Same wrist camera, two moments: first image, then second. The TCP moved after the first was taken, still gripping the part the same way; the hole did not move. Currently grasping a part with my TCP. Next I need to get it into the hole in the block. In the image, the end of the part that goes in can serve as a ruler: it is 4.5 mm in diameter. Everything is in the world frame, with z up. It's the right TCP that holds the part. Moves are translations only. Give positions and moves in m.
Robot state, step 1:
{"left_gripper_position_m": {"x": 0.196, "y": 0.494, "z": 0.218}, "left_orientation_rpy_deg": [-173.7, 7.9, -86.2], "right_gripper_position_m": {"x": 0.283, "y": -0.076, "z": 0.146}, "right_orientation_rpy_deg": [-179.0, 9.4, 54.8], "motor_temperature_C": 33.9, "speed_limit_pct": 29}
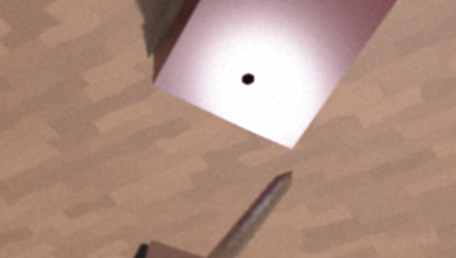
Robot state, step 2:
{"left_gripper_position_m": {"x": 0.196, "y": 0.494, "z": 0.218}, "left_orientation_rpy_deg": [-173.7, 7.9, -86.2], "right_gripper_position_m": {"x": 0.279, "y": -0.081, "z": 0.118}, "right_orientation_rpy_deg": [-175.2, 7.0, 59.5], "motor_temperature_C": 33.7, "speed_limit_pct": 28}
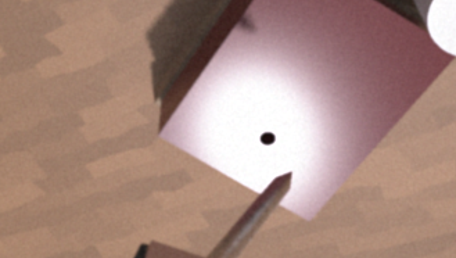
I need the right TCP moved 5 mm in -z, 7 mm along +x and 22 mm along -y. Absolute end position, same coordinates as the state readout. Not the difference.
{"x": 0.286, "y": -0.103, "z": 0.113}
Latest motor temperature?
33.7 C
